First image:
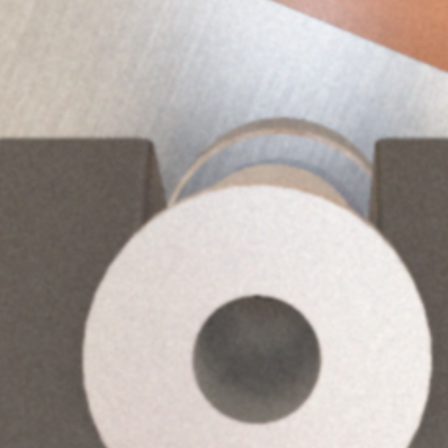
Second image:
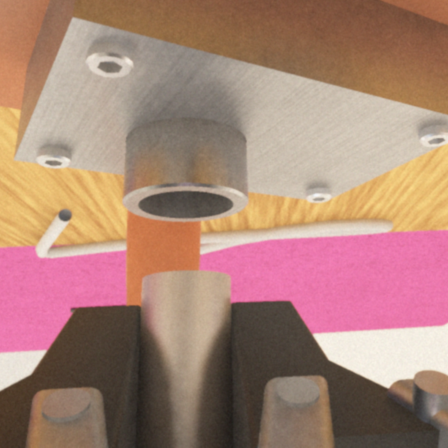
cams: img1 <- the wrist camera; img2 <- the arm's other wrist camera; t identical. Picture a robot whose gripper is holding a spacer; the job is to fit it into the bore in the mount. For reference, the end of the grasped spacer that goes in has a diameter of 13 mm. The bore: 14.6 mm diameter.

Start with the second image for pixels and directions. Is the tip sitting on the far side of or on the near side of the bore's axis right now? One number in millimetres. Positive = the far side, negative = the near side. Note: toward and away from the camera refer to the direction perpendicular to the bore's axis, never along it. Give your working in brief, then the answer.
Tip at x=186, y=278, bore at x=186, y=205
Gap along the axis ≈ 10.8 mm
Pushed straight in, it lands at x=187, y=208
Its miss has a component of 3.0 px to the far side
Scale that way ≈ 1.87 px/mm
Offset = 3.0 / 1.87 = 1.6 mm
Answer: +1.6
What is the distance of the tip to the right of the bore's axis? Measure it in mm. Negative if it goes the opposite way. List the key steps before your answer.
Tip at x=186, y=278, bore at x=186, y=205
Gap along the axis ≈ 10.8 mm
Pushed straight in, it lands at x=187, y=208
Its miss has a component of 1.4 px right
Scale that way ≈ 6.48 px/mm
Offset = 1.4 / 6.48 = 0.2 mm
Answer: +0.2
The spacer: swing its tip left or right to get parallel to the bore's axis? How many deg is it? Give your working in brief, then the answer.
Tip at x=186, y=278
20 mm back along its center line: x=185, y=428
If it were straight, that would be at x=185, y=428
The difference has a component of 0.2 px left
At about 7.47 px/mm, that's 0.2 / 7.47 = 0.0 mm
Its tail end leans asin(0.0 / 20) = 0° that way
Answer: 0°
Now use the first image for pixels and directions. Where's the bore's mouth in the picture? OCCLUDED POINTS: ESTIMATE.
x=279, y=248
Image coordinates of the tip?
x=272, y=254
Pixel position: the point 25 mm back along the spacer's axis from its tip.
x=258, y=348
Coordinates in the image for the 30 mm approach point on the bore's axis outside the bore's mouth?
x=266, y=349
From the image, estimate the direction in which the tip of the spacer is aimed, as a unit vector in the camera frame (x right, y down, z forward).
[0.00, 0.00, 1.00]
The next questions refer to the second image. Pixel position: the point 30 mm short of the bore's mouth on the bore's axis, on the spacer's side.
x=183, y=422
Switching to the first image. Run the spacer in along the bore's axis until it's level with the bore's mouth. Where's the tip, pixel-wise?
x=276, y=228
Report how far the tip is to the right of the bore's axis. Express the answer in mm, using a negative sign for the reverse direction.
-0.2
